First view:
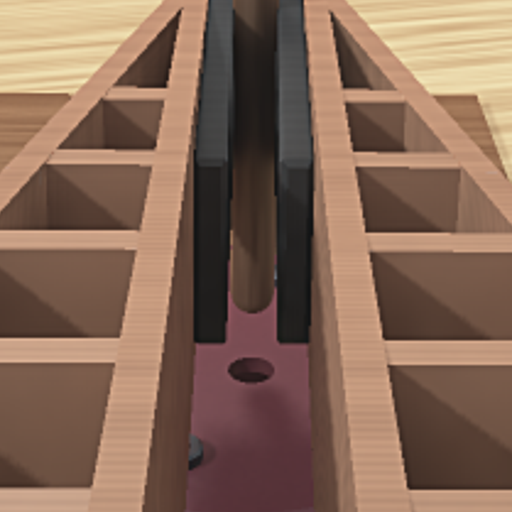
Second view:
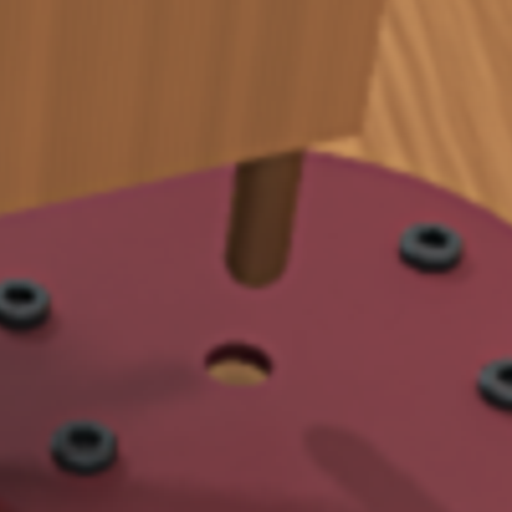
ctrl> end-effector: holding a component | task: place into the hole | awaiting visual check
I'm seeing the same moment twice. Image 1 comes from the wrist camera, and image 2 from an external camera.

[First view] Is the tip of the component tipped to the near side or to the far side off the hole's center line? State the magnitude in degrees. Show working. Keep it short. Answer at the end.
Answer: If it were straight, the component would be seen about 59° from end-on
It's seen about 59° from end-on
Its rear end leans 59 - 59 = 0°
Final answer: 0°
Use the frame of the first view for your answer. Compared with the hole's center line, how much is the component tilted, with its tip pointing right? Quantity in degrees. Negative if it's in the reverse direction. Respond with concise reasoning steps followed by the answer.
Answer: Tip at (252, 310)
30 mm back along its center line: (255, 24)
If it were straight, that would be at (255, 24)
The difference has a component of 0.0 px right
At about 10.95 px/mm, that's 0.0 / 10.95 = 0.0 mm
Its rear end leans asin(0.0 / 30) = 0° that way
Final answer: 0
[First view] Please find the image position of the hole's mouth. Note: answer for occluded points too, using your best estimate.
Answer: (251, 370)
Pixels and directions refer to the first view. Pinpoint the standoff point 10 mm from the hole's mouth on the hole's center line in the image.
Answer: (252, 282)
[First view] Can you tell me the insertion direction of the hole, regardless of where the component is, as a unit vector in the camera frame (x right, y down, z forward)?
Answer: [-0.02, 0.93, 0.35]
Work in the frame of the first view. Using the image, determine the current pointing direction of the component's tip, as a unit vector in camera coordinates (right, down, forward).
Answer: [-0.02, 0.93, 0.35]
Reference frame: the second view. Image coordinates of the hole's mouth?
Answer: (239, 364)
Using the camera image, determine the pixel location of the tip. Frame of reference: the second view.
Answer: (252, 281)
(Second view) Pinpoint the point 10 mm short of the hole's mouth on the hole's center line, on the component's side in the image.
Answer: (256, 241)
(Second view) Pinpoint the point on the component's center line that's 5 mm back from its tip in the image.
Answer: (261, 218)
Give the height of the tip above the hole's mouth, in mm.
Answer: 6.8
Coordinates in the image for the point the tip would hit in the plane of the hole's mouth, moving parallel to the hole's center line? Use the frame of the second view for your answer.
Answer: (241, 364)
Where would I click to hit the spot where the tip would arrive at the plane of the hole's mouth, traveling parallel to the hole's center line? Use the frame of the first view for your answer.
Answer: (251, 369)
